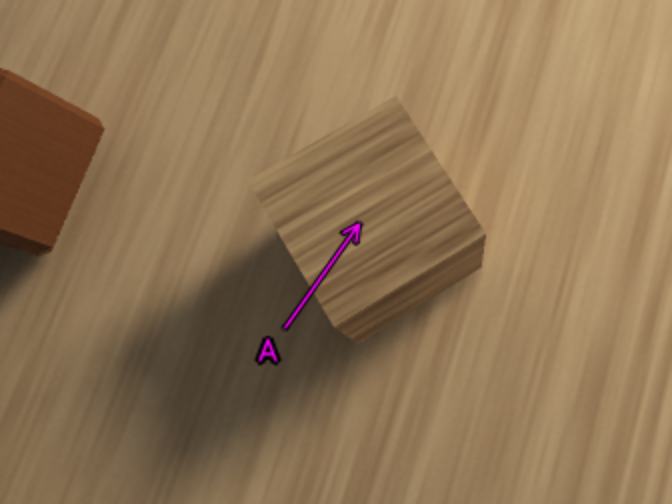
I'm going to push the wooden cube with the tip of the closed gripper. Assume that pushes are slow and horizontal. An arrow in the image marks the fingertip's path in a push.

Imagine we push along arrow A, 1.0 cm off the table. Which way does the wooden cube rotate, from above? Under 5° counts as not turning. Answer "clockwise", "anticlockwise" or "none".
clockwise
